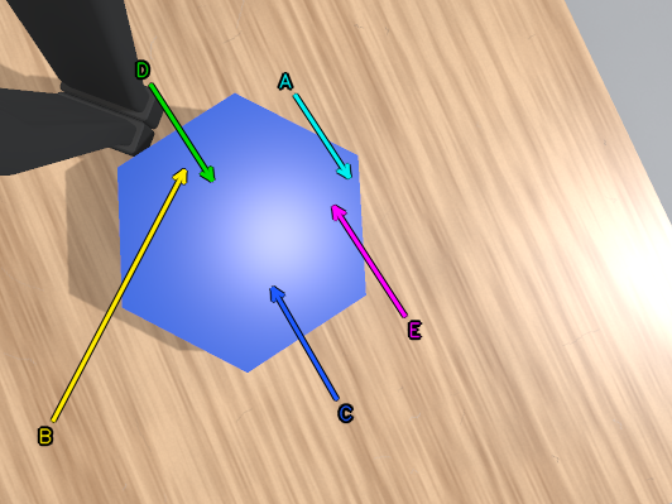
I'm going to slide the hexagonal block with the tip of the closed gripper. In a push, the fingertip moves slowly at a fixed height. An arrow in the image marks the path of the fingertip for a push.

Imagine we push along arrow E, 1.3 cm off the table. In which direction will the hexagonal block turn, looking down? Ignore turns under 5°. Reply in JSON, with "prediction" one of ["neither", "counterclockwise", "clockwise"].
{"prediction": "counterclockwise"}
